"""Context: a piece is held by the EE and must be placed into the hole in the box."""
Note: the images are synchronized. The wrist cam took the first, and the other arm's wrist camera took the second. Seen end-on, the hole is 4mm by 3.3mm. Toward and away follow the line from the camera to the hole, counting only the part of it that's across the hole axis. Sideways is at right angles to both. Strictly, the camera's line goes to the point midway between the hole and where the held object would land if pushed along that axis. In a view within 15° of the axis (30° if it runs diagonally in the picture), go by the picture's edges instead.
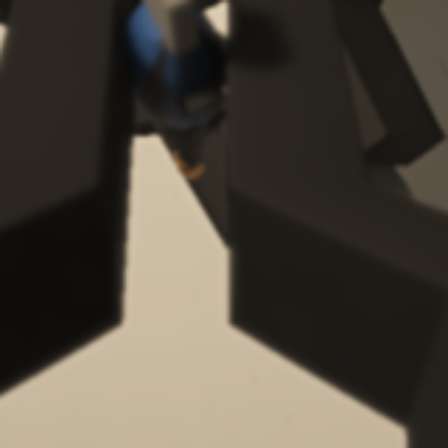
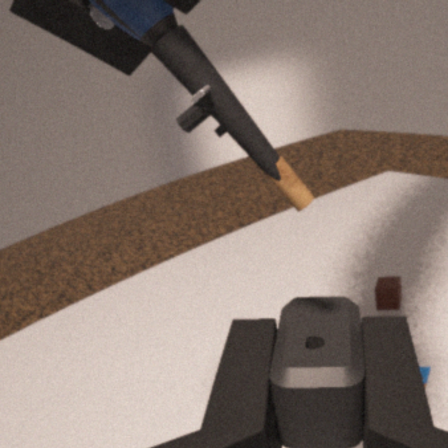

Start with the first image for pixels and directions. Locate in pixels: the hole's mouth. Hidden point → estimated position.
(280, 149)

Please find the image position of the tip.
(190, 165)

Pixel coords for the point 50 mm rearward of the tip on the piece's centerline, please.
(172, 39)

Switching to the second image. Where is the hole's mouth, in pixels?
(313, 342)

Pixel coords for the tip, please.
(304, 204)

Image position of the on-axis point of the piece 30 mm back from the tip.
(169, 41)

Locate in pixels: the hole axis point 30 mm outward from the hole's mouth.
(304, 167)

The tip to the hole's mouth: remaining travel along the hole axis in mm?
25 mm

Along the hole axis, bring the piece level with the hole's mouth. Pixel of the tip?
(311, 349)

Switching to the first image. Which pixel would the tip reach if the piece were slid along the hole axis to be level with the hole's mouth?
(272, 136)

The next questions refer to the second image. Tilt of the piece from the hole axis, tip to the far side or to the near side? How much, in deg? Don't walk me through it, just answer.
Far side, 1.2°

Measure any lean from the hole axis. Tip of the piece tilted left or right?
Right

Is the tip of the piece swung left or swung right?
It's swung right.

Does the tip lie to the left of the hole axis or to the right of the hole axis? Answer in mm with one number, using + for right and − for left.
0

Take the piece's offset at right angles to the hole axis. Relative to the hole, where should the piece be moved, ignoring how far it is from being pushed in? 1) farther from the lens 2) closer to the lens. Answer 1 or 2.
1

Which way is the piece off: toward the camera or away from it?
Toward the camera, 2 mm.

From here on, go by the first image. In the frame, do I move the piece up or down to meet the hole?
down
